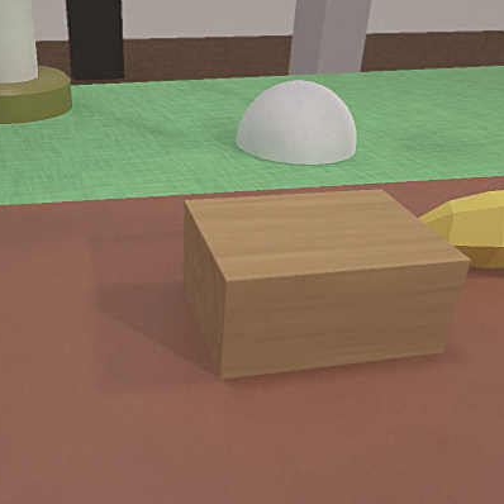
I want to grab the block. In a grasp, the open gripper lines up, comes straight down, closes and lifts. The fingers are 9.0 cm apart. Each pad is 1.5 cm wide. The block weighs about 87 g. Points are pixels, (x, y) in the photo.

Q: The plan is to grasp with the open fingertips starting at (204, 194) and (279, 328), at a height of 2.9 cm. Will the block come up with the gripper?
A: Yes
